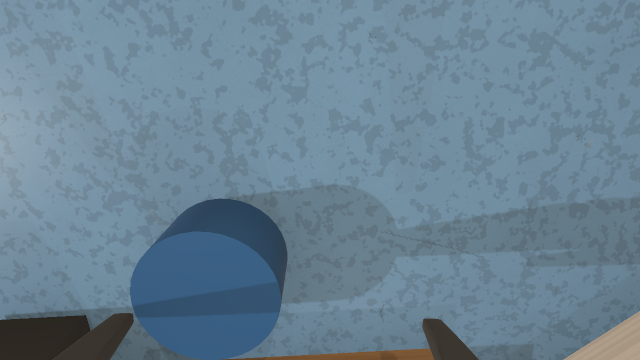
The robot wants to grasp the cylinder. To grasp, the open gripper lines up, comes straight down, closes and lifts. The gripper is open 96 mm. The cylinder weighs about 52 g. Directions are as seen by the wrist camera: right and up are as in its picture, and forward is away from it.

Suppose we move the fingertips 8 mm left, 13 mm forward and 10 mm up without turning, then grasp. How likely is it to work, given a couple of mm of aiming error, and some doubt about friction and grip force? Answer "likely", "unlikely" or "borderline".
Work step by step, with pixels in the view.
Open fingertips: (130, 275) and (390, 280)
Their height above the table: 16 mm
Way in: clear.
The fingers overlap it by 14 mm from their tips.
Width at the pads: 49 mm
Once gripped, the pads press on it head-on.
Weight: about 52 g
Center of mass: (217, 275), 0 mm horizontally from the middle of where it's gripped
The pads can hold that.
Answer: likely

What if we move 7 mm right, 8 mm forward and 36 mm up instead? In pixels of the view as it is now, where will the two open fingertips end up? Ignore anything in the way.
(163, 206) and (435, 213)

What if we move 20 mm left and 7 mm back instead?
(56, 326) and (365, 332)

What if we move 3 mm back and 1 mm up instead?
(129, 316) and (424, 321)
